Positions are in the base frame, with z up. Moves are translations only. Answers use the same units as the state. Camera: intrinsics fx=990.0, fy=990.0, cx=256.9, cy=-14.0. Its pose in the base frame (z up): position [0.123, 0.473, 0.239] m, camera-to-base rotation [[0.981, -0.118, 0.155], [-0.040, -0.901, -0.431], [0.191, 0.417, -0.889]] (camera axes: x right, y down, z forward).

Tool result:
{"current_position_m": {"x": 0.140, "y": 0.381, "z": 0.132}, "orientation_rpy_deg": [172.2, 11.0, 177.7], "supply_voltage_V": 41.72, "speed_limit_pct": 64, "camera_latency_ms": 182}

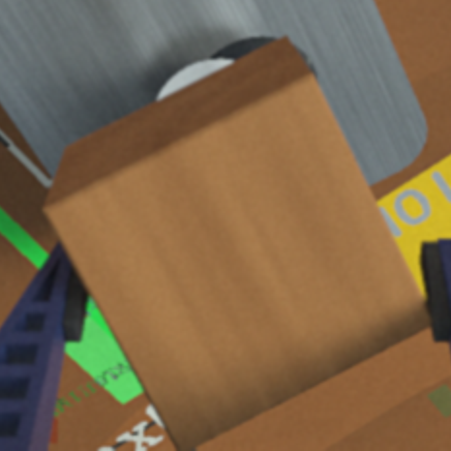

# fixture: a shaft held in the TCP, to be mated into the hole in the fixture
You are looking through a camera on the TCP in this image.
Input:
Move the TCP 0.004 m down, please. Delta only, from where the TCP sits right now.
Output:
{"x": 0.000, "y": 0.000, "z": -0.004}

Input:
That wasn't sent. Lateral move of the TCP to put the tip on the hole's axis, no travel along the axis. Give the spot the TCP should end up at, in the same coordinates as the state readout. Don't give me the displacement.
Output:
{"x": 0.149, "y": 0.380, "z": 0.132}
